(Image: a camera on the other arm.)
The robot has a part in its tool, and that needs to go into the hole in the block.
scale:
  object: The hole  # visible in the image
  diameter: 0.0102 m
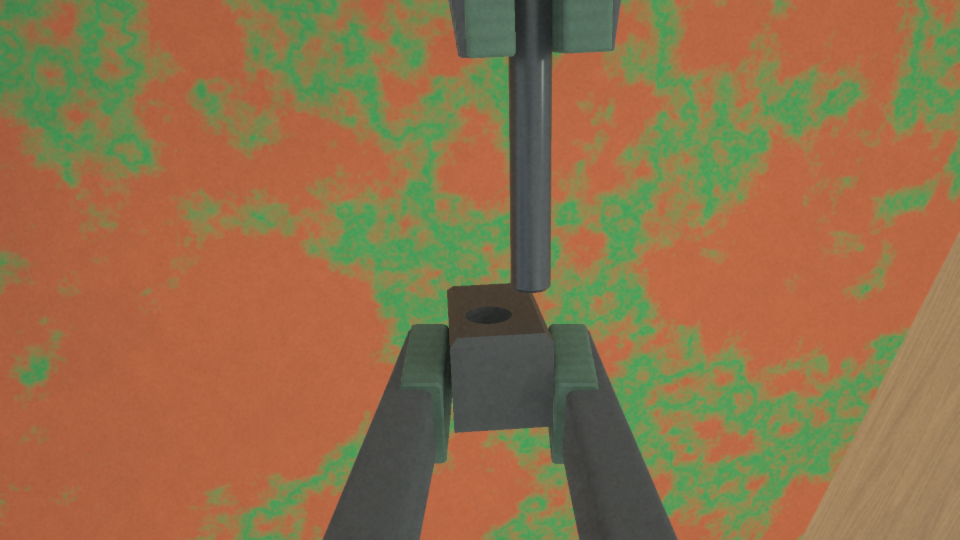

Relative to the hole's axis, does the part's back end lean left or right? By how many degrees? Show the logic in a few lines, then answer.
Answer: Tip at (530, 288)
50 mm back along its center line: (530, 34)
If it were straight, that would be at (527, 33)
The difference has a component of 2.9 px right
At about 5.35 px/mm, that's 2.9 / 5.35 = 0.5 mm
Its back end leans asin(0.5 / 50) = 1° that way, so its tip points left
So: Right, 1°

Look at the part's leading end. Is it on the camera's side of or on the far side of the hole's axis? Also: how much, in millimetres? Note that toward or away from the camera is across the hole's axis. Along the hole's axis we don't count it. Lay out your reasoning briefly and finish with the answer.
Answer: Tip at (530, 288), hole at (488, 314)
Gap along the axis ≈ 6.8 mm
Pushed straight in, it lands at (530, 318)
Its miss has a component of 4.2 px towards the camera
Scale that way ≈ 1.72 px/mm
Offset = 4.2 / 1.72 = 2.4 mm
So: Camera's side, 2.4 mm

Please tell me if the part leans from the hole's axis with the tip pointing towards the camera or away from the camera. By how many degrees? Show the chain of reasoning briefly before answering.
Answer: If it were straight, the part would be seen about 71° from end-on
It's seen about 74° from end-on
Its back end leans 74 - 71 = 3° away from the camera, so its tip points towards the camera
So: Towards, 3°

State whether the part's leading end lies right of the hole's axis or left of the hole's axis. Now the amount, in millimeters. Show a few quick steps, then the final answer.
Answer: Tip at (530, 288), hole at (488, 314)
Gap along the axis ≈ 6.8 mm
Pushed straight in, it lands at (530, 318)
Its miss has a component of 42.2 px right
Scale that way ≈ 4.67 px/mm
Offset = 42.2 / 4.67 = 9.0 mm
So: Right, 9.0 mm

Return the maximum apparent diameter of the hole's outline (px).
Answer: 47 px

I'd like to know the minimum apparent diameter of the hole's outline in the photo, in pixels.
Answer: 17 px

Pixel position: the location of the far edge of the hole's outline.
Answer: (489, 306)

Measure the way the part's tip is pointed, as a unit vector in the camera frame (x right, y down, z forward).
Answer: [0.02, 0.97, 0.25]

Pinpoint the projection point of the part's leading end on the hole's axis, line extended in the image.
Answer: (487, 285)

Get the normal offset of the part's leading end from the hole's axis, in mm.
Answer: 9.4 mm
